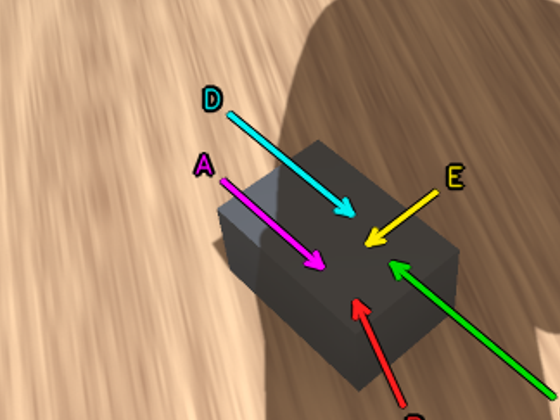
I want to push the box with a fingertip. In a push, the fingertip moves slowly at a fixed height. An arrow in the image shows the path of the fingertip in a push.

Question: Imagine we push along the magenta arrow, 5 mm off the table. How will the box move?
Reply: It slides along with almost no turn.
